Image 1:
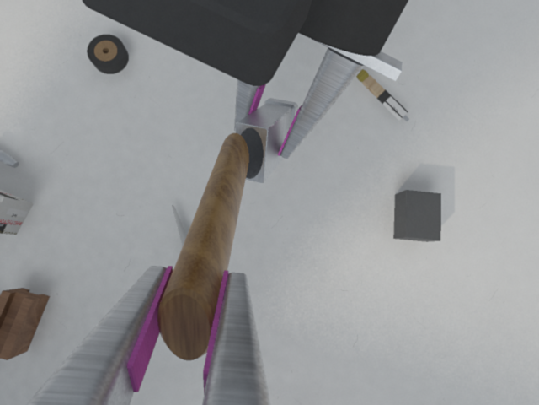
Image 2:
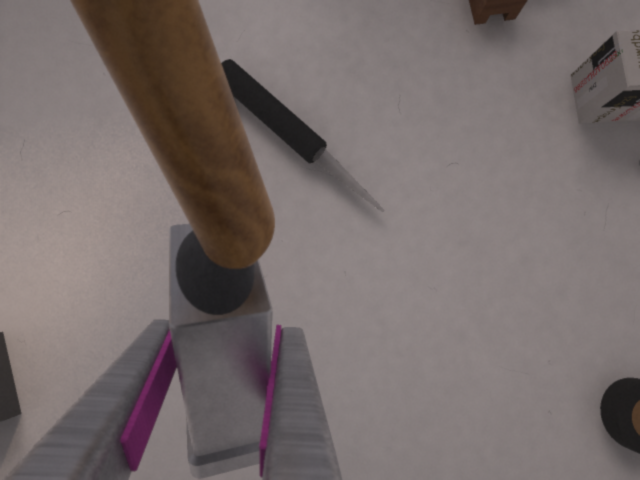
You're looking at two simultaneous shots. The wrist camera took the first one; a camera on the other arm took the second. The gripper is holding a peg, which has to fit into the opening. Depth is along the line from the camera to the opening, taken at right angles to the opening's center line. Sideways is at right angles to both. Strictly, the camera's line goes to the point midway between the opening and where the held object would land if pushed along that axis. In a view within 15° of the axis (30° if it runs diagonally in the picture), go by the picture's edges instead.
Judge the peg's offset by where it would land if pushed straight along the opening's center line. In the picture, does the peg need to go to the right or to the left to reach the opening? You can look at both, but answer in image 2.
It needs to go to the left.
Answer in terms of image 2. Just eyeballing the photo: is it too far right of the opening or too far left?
It's too far right.
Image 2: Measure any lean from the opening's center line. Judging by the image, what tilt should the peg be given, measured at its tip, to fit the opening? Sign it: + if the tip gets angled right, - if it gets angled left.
-18°
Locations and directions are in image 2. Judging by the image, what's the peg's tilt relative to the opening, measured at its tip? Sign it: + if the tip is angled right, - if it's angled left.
18°
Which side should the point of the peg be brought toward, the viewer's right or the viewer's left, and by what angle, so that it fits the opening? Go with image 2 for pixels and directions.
The viewer's left, 18°
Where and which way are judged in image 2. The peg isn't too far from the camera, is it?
Yes, it is.
